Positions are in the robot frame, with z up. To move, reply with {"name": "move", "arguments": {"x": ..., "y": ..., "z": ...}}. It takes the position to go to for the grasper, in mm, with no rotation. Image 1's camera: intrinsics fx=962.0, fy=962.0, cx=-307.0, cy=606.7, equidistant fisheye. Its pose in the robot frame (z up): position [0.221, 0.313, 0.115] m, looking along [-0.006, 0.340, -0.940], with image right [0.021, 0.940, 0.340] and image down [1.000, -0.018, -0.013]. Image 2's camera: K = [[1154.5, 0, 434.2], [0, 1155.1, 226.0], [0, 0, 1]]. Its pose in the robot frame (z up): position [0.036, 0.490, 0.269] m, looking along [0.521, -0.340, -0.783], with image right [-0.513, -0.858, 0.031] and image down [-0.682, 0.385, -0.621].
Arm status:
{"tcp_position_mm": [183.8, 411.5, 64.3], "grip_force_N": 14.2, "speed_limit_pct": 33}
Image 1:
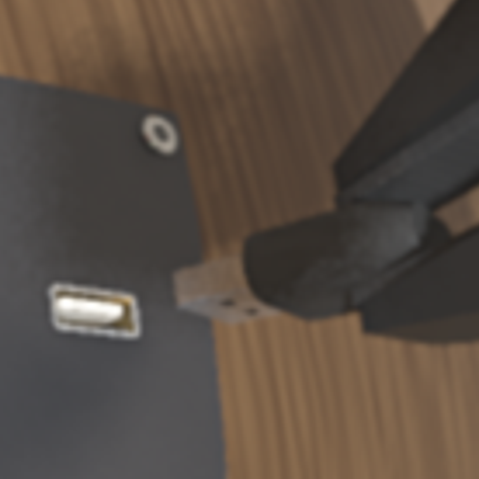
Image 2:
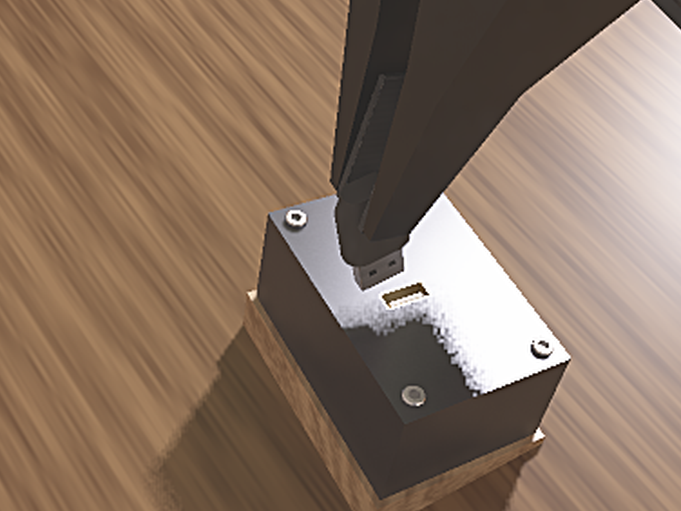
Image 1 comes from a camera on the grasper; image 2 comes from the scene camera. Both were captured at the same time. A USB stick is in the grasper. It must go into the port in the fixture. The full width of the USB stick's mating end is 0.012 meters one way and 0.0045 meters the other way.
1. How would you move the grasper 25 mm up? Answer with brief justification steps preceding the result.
Now at [183.8, 411.5, 64.3]
Move by [0.0, 0.0, 25.0]
x: 183.8 + 0.0 = 183.8
y: 411.5 + 0.0 = 411.5
z: 64.3 + 25.0 = 89.3
Answer: {"name": "move", "arguments": {"x": 183.8, "y": 411.5, "z": 89.3}}
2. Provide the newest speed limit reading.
33%
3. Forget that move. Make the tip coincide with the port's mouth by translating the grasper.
{"name": "move", "arguments": {"x": 183.4, "y": 404.4, "z": 51.5}}
